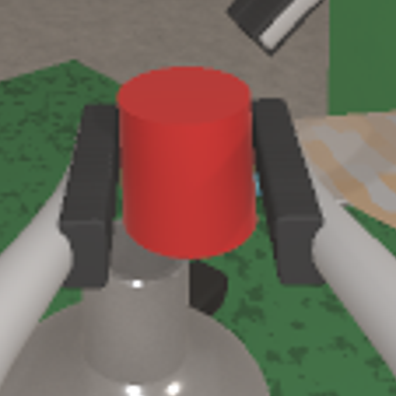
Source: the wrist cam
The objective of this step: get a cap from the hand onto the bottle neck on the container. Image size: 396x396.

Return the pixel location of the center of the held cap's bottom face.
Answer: [189, 217]
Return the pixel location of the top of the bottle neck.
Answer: [136, 247]
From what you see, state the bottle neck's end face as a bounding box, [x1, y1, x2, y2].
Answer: [85, 218, 186, 281]
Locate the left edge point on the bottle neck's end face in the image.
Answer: [86, 244]
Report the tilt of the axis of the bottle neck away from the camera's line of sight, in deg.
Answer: 59 degrees
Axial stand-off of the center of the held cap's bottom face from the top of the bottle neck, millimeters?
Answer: 11.4 mm
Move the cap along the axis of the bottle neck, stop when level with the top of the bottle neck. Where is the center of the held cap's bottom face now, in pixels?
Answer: [188, 273]
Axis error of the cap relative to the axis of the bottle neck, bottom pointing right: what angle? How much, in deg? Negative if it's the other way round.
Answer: 4
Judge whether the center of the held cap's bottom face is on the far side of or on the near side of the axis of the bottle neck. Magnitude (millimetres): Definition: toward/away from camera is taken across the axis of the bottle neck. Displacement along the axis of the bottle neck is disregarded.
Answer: Near side, 7.5 mm
